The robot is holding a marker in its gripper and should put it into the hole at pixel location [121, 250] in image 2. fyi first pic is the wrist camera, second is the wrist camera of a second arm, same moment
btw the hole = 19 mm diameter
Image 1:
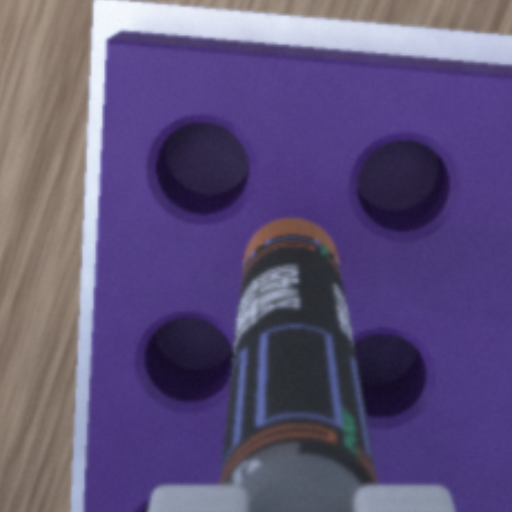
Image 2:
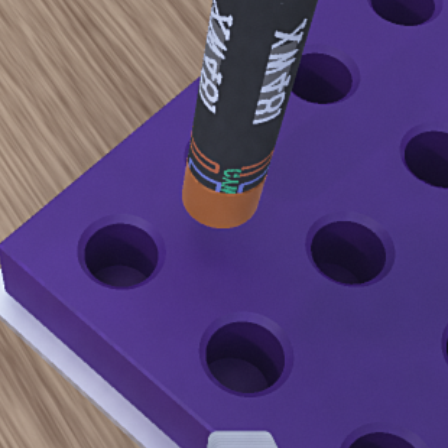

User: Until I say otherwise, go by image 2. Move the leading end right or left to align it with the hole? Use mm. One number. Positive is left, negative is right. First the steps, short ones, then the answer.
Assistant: Leading end at (219, 198), hole at (121, 250)
Gap along the axis ≈ 16.8 mm
Pushed straight in, it lands at (211, 236)
Its miss has a component of 87.0 px right
Scale that way ≈ 3.93 px/mm
Offset = 87.0 / 3.93 = 22.1 mm
So: +22.1
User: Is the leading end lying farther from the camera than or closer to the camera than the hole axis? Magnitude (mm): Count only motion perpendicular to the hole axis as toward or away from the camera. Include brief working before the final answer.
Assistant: Leading end at (219, 198), hole at (121, 250)
Gap along the axis ≈ 16.8 mm
Pushed straight in, it lands at (211, 236)
Its miss has a component of 26.3 px farther from the camera
Scale that way ≈ 3.33 px/mm
Offset = 26.3 / 3.33 = 7.9 mm
So: Farther, 7.9 mm
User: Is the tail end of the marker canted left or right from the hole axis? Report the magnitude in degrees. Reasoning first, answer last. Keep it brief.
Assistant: Leading end at (219, 198)
50 mm back along its center line: (253, 47)
If it were straight, that would be at (252, 48)
The difference has a component of 0.9 px right
At about 5.3 px/mm, that's 0.9 / 5.3 = 0.2 mm
Its tail end leans asin(0.2 / 50) = 0° that way
So: 0 degrees
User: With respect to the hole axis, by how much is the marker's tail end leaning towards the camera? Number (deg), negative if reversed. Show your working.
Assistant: If it were straight, the marker would be seen about 35° from end-on
It's seen about 36° from end-on
Its tail end leans 36 - 35 = 1° farther from the camera, so its leading end points closer to the camera
So: -1
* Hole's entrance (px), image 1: (202, 170)
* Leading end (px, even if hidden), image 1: (291, 262)
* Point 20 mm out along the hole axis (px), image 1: (195, 188)
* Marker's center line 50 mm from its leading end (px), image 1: (293, 339)
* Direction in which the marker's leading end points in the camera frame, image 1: [-0.01, -0.27, 0.96]
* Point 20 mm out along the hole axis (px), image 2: (123, 206)
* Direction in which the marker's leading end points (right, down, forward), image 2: [0.00, 0.47, 0.88]
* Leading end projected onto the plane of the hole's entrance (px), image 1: (291, 243)
